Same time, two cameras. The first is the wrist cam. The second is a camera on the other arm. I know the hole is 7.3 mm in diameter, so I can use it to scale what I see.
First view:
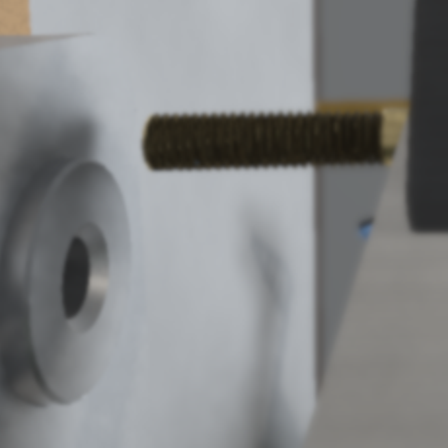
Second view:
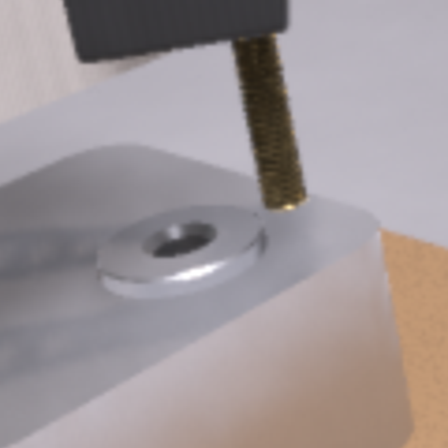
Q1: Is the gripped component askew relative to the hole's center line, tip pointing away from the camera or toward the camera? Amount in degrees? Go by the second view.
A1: 0°
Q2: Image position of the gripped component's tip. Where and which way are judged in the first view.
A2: (151, 142)
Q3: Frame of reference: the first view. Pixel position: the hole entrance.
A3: (86, 277)
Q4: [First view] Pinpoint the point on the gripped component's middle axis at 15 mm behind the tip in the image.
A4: (301, 139)
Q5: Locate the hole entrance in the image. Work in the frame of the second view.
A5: (179, 239)
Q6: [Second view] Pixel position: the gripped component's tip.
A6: (285, 202)
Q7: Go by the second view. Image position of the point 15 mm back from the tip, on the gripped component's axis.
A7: (263, 93)
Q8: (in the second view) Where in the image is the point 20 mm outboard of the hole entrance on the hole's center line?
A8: (147, 96)
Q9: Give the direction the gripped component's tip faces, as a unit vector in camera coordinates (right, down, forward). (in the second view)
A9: [0.13, 0.93, 0.34]
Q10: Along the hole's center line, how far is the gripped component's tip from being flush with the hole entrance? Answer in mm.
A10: 2.9 mm
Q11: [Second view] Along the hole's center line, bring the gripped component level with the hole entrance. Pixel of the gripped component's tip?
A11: (289, 222)
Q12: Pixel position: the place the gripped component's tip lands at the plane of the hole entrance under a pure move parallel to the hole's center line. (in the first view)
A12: (122, 143)
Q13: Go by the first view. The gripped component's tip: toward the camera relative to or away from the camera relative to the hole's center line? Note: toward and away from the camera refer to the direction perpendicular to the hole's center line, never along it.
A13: away
